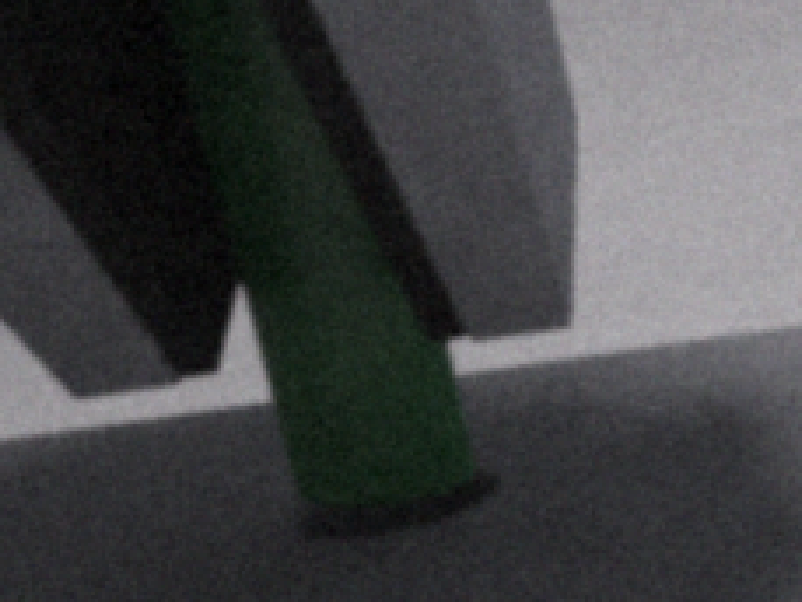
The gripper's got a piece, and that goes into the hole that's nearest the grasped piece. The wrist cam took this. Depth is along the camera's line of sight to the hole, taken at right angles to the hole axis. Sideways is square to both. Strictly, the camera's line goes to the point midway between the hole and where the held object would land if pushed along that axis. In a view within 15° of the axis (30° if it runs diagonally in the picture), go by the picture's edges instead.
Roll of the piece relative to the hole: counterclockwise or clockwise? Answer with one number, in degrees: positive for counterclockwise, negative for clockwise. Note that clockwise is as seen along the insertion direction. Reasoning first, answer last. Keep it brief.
Across its bottom, its midline runs from (300, 491) to (475, 475)
Matched to the hole, that would run from (300, 491) to (475, 476)
So it's rolled about 1° counterclockwise
=> 1
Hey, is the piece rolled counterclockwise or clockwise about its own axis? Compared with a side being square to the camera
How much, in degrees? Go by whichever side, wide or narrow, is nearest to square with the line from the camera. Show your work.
Across its bottom, its midline runs from (300, 491) to (475, 475)
Square to the camera, that would run from (297, 502) to (475, 465)
So it's rolled about 18° clockwise
=> 18° clockwise
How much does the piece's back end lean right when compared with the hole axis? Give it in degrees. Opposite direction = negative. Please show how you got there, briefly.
Bottom at (388, 483)
20 mm back along its center line: (315, 180)
If it were straight, that would be at (288, 183)
The difference has a component of 26.8 px right
At about 18.85 px/mm, that's 26.8 / 18.85 = 1.4 mm
Its back end leans asin(1.4 / 20) = 4° that way, so its bottom points left
=> 4
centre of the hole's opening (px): (395, 501)
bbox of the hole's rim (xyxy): [295, 469, 492, 534]
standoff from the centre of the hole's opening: 1.6 mm
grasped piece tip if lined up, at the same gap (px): (388, 479)
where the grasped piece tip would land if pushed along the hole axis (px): (395, 505)
